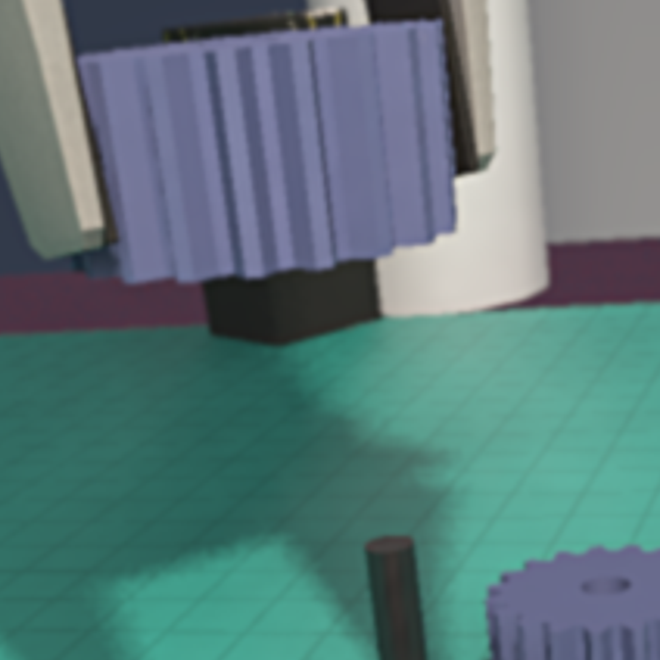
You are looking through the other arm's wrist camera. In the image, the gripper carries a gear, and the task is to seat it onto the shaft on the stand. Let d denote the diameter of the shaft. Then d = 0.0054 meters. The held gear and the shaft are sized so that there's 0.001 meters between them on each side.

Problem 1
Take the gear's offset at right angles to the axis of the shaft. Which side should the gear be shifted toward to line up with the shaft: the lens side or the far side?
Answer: the far side

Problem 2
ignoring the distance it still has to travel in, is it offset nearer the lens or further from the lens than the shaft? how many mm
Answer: nearer the lens, 7.0 mm

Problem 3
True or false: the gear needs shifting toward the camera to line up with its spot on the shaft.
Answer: False

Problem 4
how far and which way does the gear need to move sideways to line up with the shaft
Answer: 8.2 mm right

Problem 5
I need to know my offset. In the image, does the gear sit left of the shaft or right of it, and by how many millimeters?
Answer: Left of it, 8.2 mm
